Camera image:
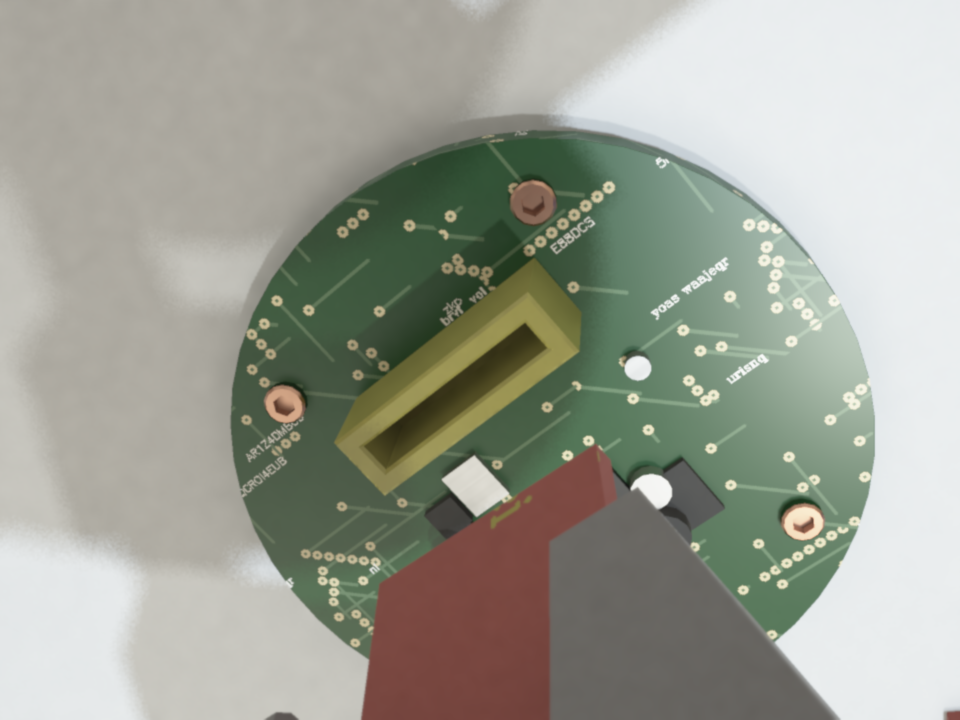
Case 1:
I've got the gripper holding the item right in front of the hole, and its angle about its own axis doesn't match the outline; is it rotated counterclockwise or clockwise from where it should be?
It's rotated 3° clockwise from where it should be.

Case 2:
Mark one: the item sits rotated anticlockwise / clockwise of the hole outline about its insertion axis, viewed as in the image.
clockwise

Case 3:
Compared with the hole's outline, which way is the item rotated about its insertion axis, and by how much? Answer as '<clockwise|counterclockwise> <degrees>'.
clockwise 3

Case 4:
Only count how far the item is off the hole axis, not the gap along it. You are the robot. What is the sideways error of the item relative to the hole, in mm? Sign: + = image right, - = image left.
+6.7 mm

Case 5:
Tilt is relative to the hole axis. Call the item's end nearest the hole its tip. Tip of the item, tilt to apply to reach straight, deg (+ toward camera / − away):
-5°

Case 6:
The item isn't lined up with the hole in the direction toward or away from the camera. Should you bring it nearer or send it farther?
Farther

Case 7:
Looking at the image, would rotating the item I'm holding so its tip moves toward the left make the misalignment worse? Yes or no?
Yes

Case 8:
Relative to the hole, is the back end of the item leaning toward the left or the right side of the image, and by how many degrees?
Toward the right side, 6 degrees
